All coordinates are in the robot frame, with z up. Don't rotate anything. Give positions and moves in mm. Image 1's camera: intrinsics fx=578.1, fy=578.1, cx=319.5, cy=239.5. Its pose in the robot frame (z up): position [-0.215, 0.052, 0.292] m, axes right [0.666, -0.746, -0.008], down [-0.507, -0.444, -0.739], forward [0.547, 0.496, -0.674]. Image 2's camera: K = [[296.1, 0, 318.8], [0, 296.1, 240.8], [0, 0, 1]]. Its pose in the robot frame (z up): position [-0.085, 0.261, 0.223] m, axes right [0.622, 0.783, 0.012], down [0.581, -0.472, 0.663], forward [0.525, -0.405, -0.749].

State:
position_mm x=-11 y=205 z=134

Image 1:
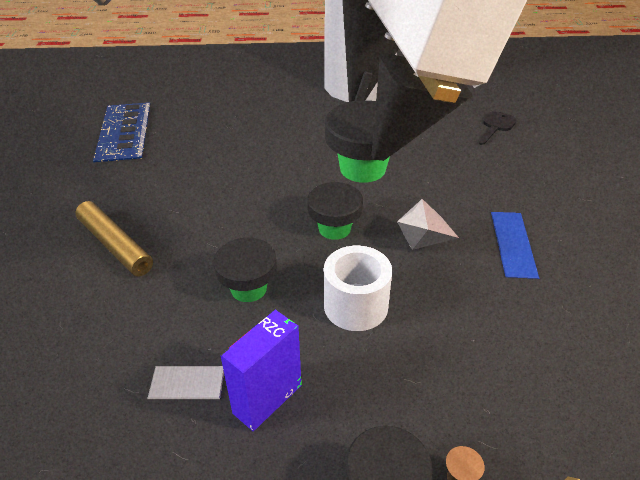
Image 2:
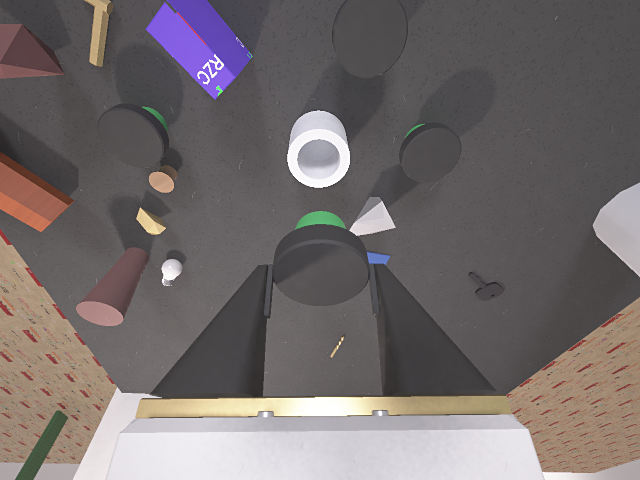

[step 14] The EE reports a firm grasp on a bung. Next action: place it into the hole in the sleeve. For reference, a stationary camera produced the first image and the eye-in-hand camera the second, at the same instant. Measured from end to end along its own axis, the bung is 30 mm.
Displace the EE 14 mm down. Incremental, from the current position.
x=0 y=0 z=-14
